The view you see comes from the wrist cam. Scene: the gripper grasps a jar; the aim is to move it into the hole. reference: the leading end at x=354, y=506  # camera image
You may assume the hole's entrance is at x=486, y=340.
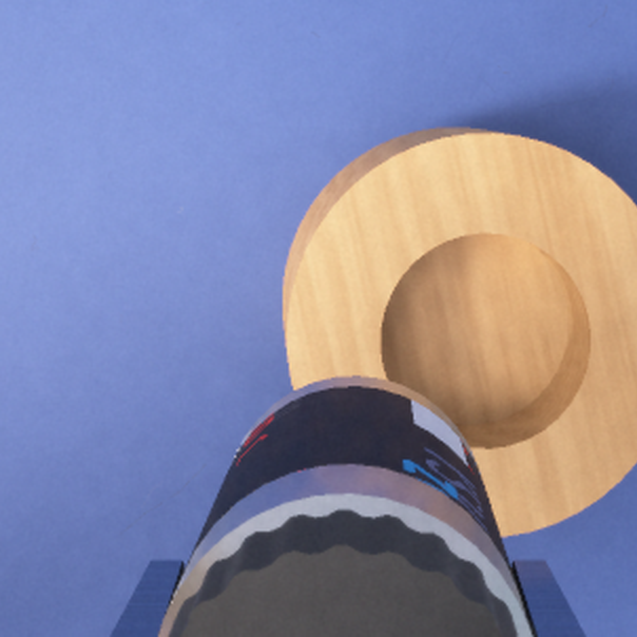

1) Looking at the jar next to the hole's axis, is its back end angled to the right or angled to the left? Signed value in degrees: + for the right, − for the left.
-5
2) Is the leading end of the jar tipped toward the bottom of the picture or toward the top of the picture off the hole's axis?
Down
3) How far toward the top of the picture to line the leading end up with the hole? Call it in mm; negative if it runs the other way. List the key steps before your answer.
Leading end at x=354, y=506, hole at x=486, y=340
Gap along the axis ≈ 88.4 mm
Pushed straight in, it lands at x=324, y=379
Its miss has a component of 36.5 px toward the bottom of the picture
Scale that way ≈ 4.29 px/mm
Offset = 36.5 / 4.29 = 8.5 mm
Final answer: 8.5
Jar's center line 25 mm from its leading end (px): x=352, y=557
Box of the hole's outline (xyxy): [380, 233, 590, 448]
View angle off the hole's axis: 15°
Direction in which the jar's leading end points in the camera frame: [0.02, 0.10, 1.00]
